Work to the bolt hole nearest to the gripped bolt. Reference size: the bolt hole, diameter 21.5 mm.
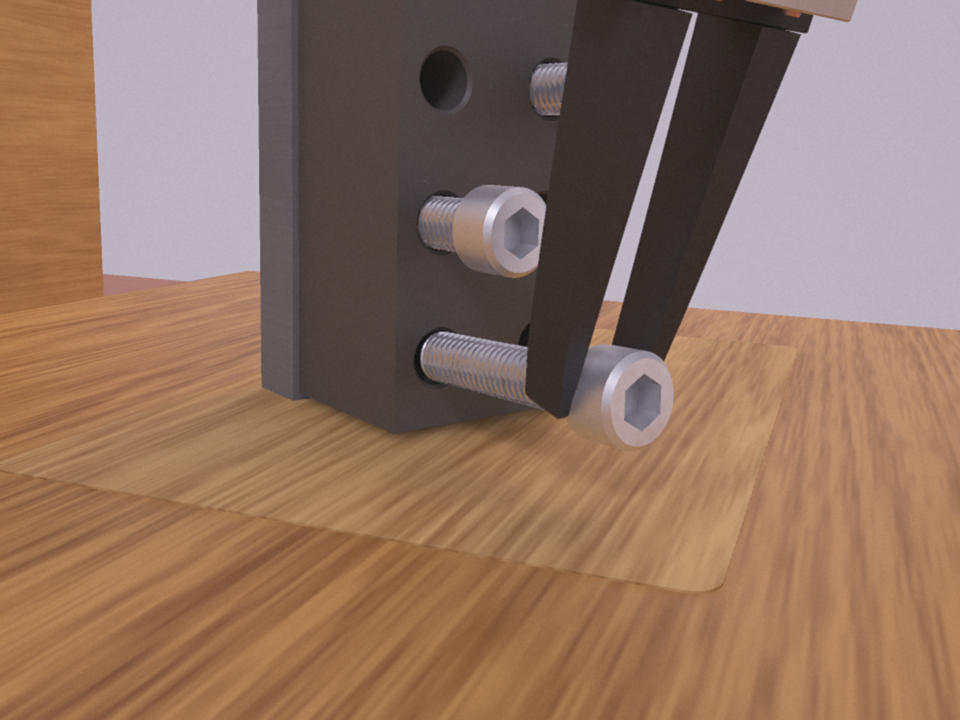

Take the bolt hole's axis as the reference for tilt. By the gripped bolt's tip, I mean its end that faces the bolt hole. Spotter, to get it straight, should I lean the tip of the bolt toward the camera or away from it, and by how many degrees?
Toward the camera, 2°

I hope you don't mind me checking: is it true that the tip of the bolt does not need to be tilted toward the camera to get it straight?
No

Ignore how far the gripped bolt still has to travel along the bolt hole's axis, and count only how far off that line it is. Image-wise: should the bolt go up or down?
Down

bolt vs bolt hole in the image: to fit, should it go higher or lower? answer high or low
low

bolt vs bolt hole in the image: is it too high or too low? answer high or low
high

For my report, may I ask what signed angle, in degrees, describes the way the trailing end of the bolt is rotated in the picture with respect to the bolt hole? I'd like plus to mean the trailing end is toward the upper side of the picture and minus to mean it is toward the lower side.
+2°

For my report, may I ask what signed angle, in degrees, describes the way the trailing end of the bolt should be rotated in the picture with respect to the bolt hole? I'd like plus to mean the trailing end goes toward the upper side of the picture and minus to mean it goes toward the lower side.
-2°

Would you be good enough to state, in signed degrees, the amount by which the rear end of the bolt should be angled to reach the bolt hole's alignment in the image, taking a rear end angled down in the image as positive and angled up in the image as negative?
+2°
